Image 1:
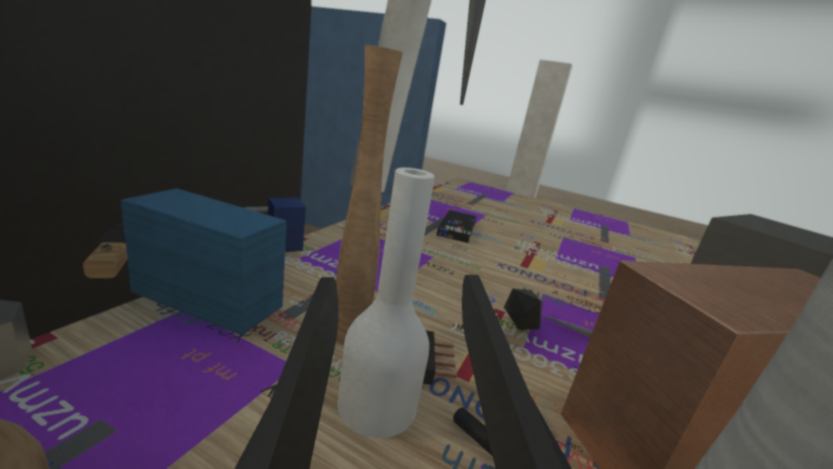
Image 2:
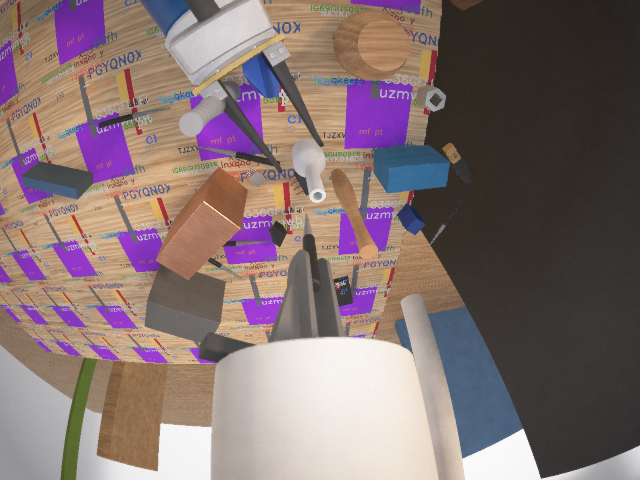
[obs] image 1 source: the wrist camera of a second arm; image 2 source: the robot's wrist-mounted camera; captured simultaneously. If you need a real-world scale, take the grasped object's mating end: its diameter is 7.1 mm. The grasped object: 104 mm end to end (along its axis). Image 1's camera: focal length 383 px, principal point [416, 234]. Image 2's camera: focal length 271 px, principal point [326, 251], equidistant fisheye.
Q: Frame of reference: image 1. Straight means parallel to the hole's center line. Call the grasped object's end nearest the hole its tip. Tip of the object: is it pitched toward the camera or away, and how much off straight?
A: Away, 16°
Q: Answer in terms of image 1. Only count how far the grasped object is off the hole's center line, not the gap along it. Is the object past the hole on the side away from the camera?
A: No
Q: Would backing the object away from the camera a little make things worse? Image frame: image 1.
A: No
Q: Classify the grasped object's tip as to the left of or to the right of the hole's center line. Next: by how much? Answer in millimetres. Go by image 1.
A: 11 mm right
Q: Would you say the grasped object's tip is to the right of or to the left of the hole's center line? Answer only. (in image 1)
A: right
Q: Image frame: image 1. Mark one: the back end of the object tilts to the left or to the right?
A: left
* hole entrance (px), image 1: [415, 172]
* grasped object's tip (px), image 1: [461, 104]
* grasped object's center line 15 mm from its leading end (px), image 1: [469, 55]
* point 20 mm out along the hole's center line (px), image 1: [424, 114]
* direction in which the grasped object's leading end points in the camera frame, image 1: [-0.08, 0.80, 0.60]
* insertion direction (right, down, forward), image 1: [-0.16, 0.92, 0.35]
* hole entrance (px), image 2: [317, 196]
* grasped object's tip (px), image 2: [306, 214]
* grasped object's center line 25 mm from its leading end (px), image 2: [307, 225]
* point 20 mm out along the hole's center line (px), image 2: [320, 208]
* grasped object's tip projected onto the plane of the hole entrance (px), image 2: [304, 198]
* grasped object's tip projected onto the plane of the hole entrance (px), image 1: [446, 180]
